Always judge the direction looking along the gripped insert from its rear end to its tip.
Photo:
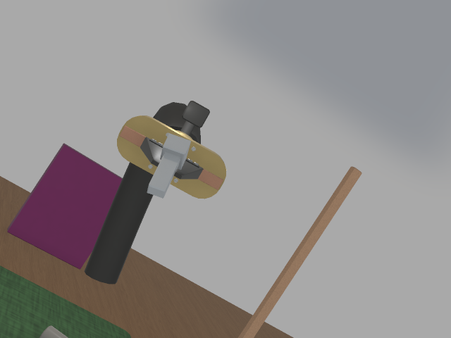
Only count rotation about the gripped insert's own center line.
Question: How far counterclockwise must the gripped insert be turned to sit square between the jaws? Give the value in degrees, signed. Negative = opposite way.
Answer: +11
